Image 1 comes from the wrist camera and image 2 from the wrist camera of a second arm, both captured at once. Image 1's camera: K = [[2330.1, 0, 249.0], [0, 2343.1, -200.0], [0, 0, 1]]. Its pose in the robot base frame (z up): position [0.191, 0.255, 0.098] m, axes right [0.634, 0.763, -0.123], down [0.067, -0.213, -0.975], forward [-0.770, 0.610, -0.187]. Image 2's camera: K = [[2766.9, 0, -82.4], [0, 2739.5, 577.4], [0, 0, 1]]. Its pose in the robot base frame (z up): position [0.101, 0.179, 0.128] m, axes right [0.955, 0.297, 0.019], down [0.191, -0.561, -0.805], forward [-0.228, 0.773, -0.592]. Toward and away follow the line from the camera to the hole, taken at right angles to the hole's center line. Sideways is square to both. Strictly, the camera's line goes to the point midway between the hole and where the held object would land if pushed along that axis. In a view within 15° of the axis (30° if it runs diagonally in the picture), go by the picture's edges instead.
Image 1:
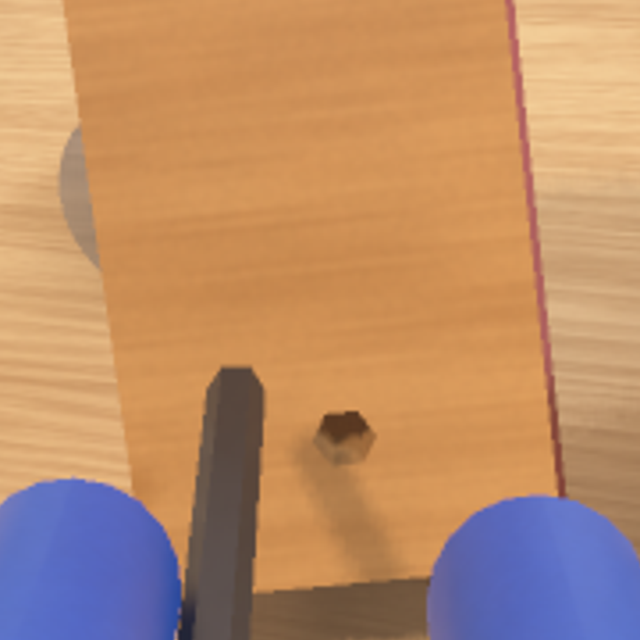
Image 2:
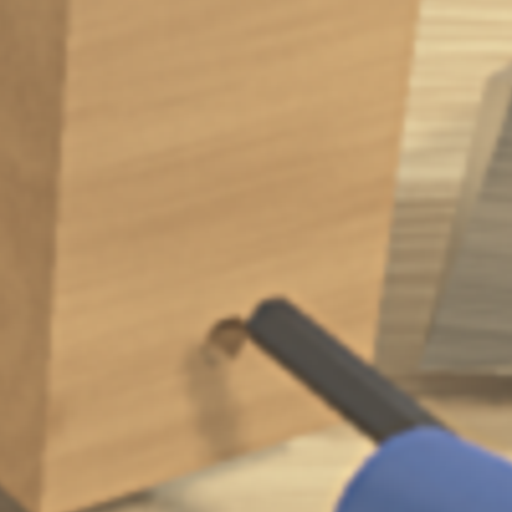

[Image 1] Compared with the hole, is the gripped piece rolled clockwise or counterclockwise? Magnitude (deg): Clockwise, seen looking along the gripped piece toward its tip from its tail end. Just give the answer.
clockwise, 8°

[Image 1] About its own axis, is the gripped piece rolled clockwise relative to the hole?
yes

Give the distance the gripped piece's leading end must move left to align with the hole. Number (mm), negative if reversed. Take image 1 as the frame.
-7.4

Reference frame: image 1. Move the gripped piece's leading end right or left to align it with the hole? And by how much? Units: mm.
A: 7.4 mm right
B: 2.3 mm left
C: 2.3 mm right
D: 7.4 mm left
A

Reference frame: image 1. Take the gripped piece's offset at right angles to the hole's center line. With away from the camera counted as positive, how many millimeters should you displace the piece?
8.6 mm

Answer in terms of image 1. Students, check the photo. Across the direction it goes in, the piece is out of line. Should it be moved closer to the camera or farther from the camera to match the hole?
Farther

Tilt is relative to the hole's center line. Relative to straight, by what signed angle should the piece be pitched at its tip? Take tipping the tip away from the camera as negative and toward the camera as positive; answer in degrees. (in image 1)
-2°

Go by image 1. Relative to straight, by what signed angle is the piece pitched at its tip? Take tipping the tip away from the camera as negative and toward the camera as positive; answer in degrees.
+2°
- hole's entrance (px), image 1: [344, 438]
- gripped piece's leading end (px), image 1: [236, 388]
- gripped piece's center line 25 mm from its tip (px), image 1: [216, 609]
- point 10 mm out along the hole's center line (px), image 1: [344, 509]
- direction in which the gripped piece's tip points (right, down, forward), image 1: [0.04, -0.23, 0.97]
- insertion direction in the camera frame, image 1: [0.04, -0.19, 0.98]
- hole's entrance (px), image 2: [224, 341]
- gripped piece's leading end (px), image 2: [264, 317]
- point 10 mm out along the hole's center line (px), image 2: [308, 406]
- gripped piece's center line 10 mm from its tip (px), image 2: [356, 391]
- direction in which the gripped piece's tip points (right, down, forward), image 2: [-0.51, -0.55, 0.66]
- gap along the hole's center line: 11.3 mm
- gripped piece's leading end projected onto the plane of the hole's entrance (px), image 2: [168, 244]
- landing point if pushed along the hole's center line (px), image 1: [243, 316]

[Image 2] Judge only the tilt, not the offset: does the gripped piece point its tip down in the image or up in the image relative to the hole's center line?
up

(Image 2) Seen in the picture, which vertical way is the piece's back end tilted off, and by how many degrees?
Down, 2°
